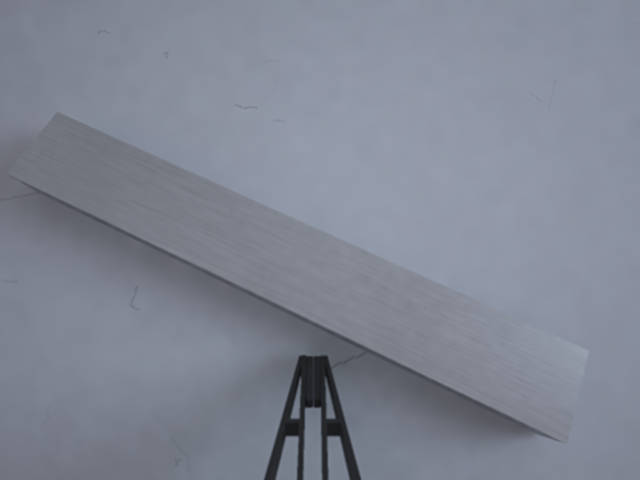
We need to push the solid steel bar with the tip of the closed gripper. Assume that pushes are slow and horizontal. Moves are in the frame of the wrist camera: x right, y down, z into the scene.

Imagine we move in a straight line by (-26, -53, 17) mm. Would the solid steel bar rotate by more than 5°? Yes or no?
No
